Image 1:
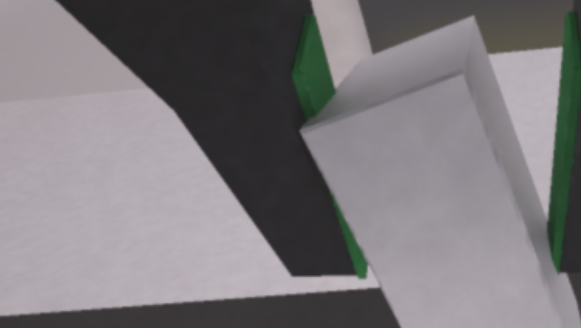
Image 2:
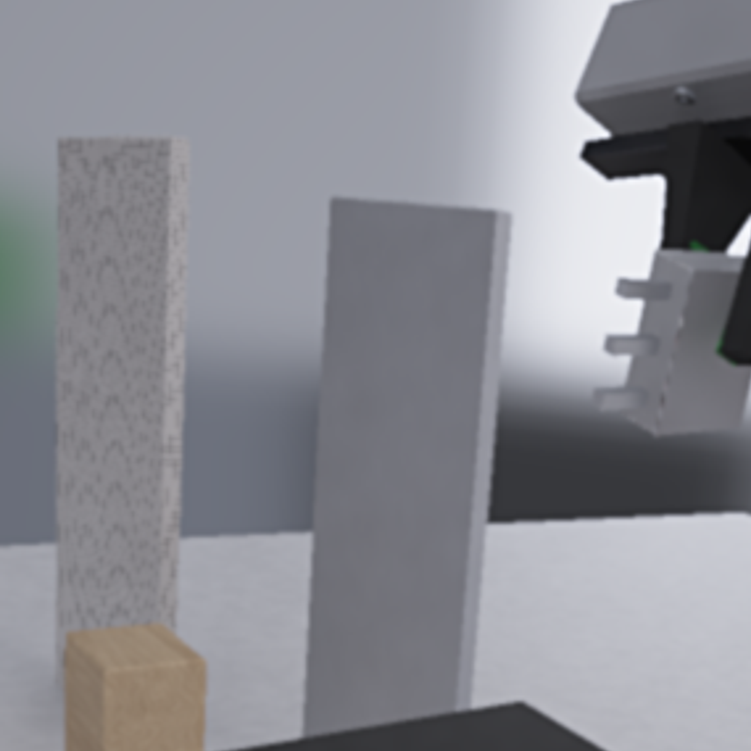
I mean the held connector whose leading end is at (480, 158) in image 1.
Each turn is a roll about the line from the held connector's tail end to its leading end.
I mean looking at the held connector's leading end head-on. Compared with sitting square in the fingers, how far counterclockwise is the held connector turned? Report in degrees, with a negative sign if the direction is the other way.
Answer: -19
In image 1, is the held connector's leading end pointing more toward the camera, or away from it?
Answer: away
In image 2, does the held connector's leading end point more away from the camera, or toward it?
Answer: toward
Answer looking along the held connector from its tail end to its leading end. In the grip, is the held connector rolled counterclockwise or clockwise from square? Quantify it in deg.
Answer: counterclockwise, 19°
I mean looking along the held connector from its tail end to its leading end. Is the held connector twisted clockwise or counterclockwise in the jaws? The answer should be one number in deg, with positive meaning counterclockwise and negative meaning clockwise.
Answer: 19
